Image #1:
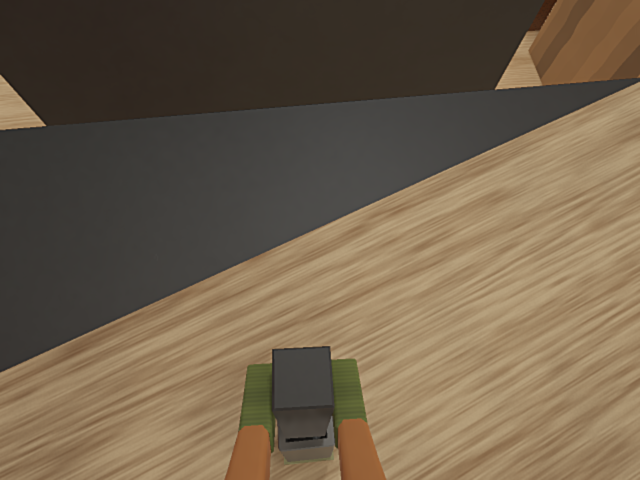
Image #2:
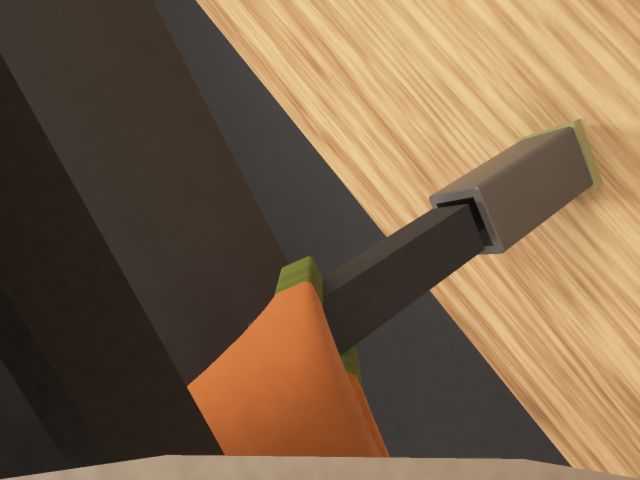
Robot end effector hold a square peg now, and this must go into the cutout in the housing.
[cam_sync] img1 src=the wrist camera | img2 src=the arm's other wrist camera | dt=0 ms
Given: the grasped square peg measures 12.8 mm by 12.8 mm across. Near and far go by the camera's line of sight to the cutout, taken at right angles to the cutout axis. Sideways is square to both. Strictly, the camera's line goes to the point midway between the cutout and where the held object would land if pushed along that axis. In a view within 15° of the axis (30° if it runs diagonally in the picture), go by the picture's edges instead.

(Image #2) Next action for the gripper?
Roll the square peg 2° anticlockwise, as seen from its tail end. Then push it straight in.
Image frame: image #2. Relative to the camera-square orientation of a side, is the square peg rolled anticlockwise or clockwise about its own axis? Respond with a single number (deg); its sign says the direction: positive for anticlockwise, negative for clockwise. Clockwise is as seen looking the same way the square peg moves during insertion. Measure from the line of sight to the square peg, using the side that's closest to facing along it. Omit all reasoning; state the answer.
-21
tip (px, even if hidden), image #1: (304, 416)
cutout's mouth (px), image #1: (305, 417)
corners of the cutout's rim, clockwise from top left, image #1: (283, 398), (323, 394), (327, 438), (285, 442)
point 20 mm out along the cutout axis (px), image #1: (303, 406)
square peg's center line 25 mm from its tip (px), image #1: (303, 404)
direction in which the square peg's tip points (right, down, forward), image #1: [-0.03, 0.50, 0.87]
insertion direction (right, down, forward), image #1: [-0.02, 0.53, 0.85]
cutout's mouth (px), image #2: (463, 224)
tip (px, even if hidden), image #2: (459, 227)
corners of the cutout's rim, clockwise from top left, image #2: (436, 203), (473, 196), (493, 245), (455, 248)
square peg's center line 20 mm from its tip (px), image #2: (408, 261)
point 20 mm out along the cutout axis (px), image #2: (412, 259)
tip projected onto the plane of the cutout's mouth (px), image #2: (463, 224)
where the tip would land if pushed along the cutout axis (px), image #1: (304, 417)
